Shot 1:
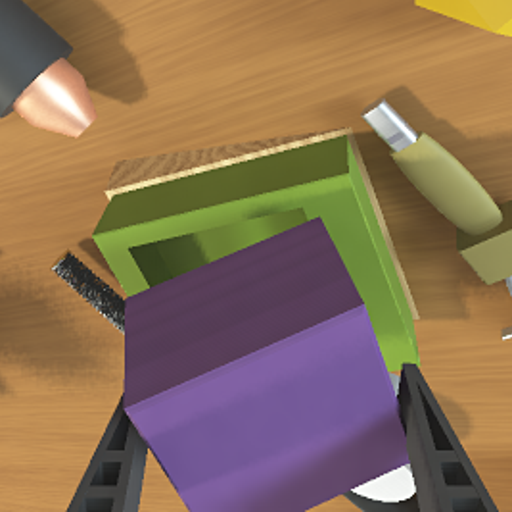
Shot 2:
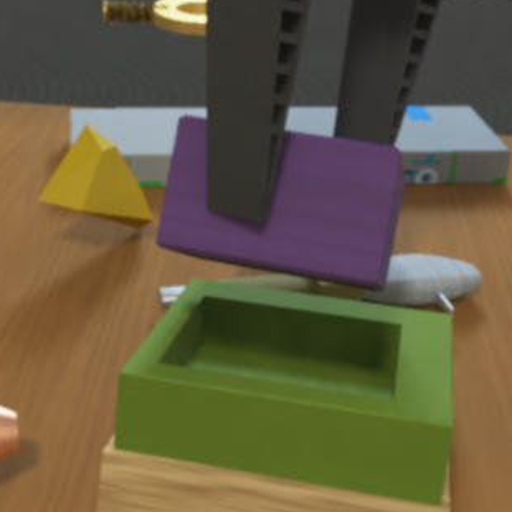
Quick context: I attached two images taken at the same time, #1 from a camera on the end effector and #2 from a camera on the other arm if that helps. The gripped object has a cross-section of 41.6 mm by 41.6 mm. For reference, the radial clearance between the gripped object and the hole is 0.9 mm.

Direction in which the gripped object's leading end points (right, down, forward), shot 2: [-0.18, 0.98, 0.01]
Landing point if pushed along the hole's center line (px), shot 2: (270, 329)
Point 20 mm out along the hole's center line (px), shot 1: (234, 375)
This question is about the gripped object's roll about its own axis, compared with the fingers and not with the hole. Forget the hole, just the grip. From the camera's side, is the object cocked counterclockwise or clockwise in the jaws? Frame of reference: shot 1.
counterclockwise
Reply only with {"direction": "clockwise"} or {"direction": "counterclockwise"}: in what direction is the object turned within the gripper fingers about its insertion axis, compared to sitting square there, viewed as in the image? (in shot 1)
{"direction": "counterclockwise"}
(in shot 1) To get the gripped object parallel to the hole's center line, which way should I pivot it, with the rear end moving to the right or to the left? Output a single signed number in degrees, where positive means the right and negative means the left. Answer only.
-17
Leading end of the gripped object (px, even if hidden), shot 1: (255, 325)
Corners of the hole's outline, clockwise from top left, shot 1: (127, 248), (302, 207), (360, 346), (198, 373)
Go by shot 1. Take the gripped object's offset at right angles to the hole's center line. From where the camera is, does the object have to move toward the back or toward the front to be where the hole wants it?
back
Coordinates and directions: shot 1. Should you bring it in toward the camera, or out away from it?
Out away from it
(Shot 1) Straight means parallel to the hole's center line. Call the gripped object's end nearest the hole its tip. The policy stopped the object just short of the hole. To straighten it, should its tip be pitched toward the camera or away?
Its tip should be pitched toward the camera.
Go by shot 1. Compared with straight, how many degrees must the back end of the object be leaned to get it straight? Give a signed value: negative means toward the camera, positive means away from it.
+6°
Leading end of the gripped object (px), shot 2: (277, 271)
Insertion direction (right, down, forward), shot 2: [-0.07, 0.95, 0.30]
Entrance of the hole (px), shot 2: (288, 342)
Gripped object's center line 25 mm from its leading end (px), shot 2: (300, 149)
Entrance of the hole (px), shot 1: (246, 298)
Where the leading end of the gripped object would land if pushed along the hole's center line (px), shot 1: (261, 280)
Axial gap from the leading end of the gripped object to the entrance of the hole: 12.6 mm
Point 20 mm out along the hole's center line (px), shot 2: (299, 246)
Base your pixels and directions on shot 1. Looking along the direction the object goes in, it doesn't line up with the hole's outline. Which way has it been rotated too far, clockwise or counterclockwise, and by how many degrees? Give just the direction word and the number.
clockwise 2
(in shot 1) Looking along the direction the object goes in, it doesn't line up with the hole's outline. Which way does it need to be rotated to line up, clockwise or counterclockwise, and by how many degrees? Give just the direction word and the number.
counterclockwise 2
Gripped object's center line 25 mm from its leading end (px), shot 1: (284, 437)
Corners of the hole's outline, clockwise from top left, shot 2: (204, 295), (402, 324), (393, 400), (157, 362)
